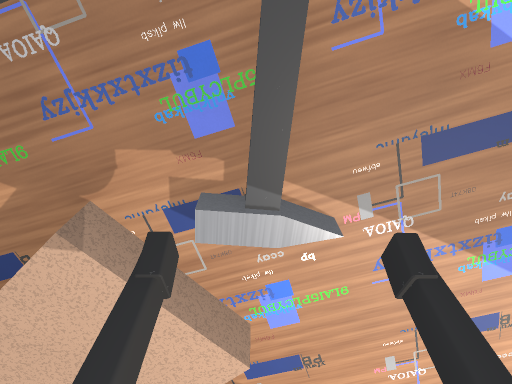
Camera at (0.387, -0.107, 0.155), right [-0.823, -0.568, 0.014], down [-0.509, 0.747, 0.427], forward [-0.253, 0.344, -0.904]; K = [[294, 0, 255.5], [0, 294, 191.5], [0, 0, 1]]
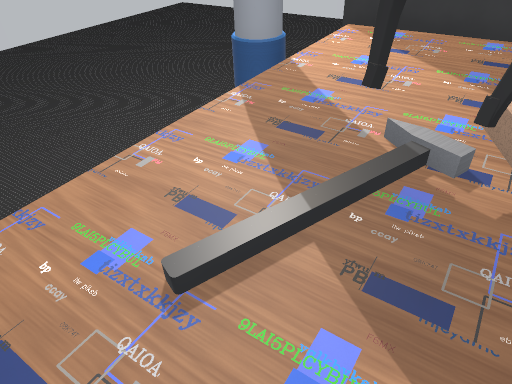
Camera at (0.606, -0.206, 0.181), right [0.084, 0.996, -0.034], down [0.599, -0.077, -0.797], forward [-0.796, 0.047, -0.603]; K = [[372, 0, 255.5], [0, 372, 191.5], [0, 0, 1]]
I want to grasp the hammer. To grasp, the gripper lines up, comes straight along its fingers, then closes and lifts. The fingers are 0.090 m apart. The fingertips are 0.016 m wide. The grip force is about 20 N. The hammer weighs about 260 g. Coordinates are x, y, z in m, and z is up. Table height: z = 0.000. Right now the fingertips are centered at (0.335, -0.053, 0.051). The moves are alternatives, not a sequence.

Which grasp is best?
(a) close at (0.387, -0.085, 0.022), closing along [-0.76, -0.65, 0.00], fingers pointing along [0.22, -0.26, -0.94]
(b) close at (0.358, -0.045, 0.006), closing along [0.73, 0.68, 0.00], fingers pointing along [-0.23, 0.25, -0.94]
(b)
